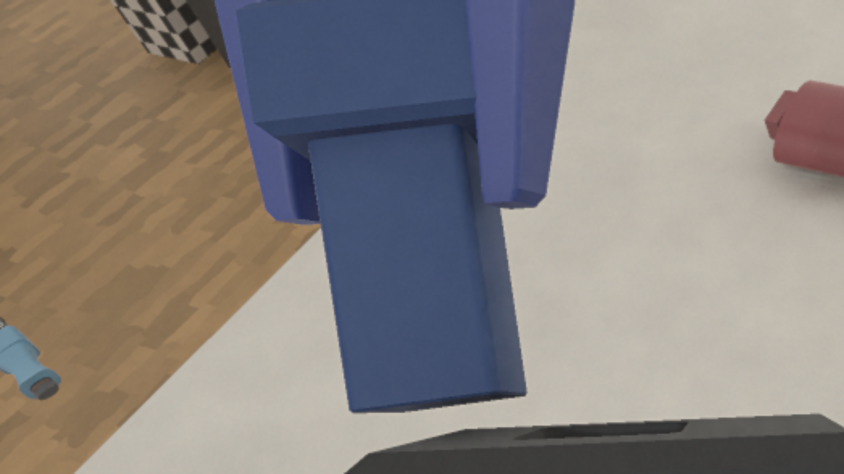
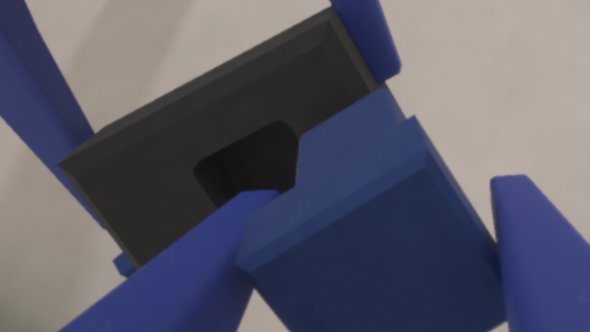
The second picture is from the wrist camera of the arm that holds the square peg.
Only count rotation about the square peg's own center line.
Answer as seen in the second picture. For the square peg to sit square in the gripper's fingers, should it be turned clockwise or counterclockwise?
clockwise
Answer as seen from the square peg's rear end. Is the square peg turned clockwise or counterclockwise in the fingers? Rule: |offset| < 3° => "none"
counterclockwise
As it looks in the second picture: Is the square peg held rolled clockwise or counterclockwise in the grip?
counterclockwise
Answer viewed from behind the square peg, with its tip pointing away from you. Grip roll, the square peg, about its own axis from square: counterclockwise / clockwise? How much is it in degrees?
counterclockwise, 26°
